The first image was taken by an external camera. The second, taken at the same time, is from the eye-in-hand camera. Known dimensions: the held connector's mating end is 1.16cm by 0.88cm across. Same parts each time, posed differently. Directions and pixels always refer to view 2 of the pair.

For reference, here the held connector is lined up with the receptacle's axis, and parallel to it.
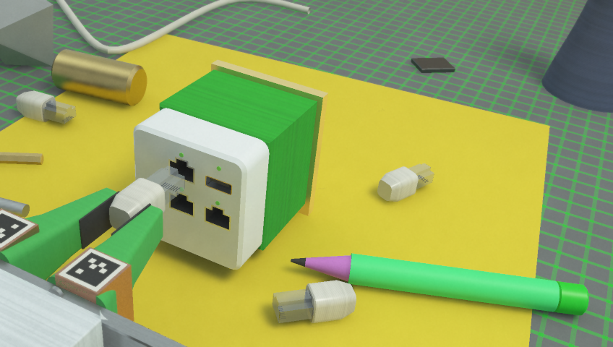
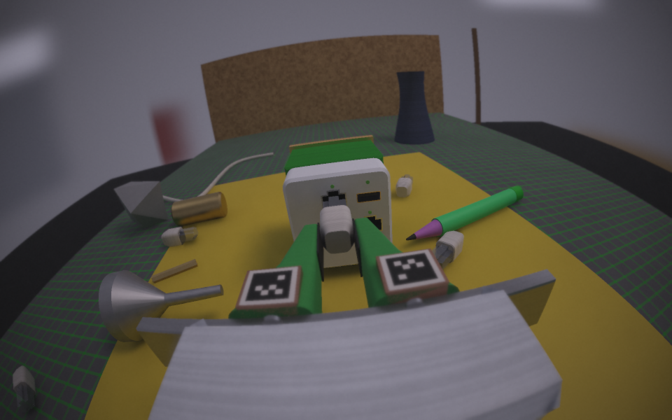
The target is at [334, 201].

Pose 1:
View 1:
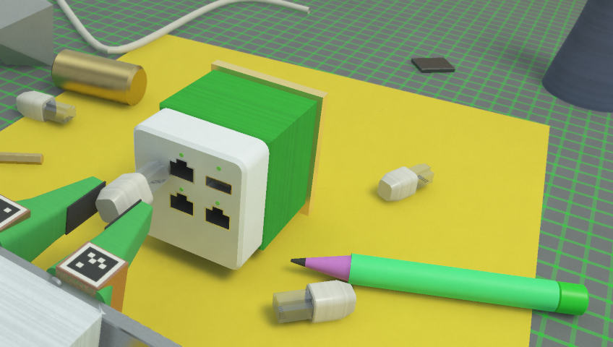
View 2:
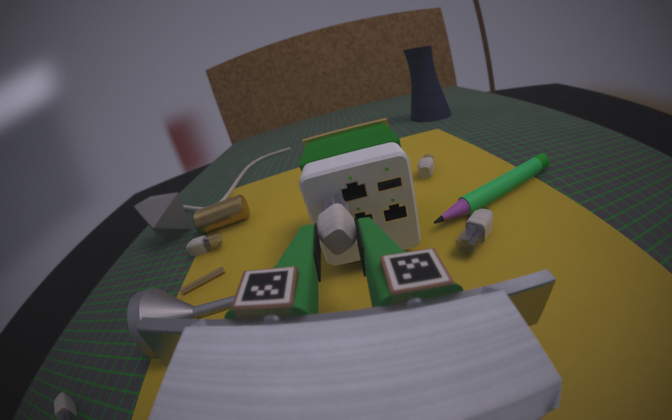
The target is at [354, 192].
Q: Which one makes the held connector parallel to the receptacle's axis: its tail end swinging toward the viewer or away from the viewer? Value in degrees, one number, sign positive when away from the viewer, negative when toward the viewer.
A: +2
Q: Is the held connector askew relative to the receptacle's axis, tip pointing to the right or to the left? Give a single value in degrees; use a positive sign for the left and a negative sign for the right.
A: +2
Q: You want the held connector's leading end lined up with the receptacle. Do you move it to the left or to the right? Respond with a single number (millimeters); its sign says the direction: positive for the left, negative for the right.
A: -10.4

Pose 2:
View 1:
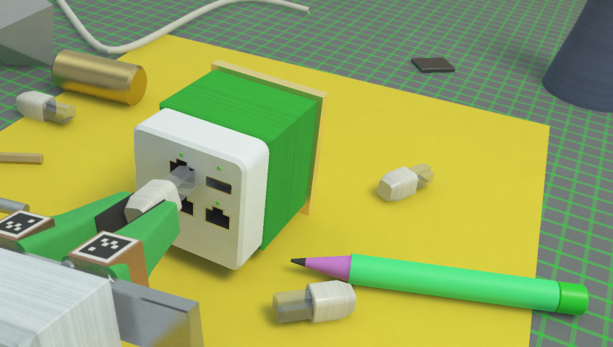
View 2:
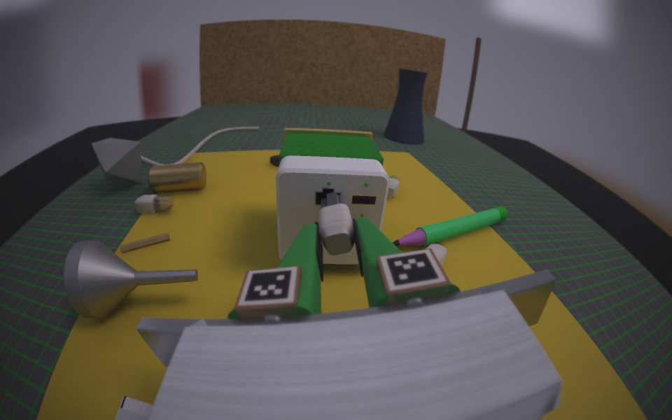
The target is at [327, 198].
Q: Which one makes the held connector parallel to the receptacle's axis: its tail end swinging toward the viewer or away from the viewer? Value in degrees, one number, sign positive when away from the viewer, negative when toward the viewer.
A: -2
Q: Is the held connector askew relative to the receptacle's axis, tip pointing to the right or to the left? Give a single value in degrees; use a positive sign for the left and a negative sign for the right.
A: -1
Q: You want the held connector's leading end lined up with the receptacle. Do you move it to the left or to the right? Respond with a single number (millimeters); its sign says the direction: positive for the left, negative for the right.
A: +3.0

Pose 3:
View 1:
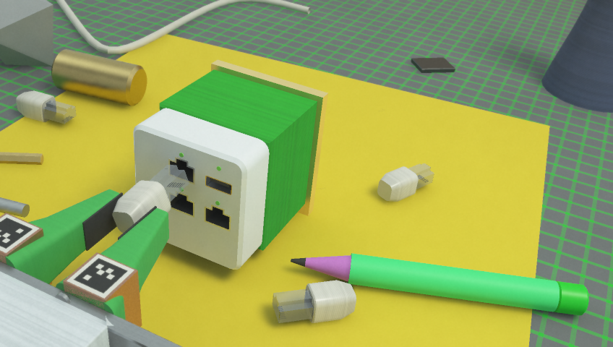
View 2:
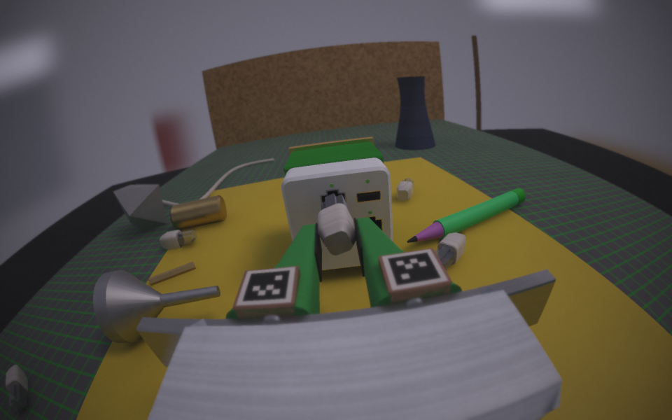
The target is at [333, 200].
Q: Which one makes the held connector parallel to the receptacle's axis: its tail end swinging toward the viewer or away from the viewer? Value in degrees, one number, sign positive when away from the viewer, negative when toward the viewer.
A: -5
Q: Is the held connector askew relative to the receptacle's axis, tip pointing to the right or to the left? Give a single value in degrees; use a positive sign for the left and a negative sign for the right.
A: +1
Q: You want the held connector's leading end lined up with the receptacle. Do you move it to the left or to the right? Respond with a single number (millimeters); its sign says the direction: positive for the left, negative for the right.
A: 0.0
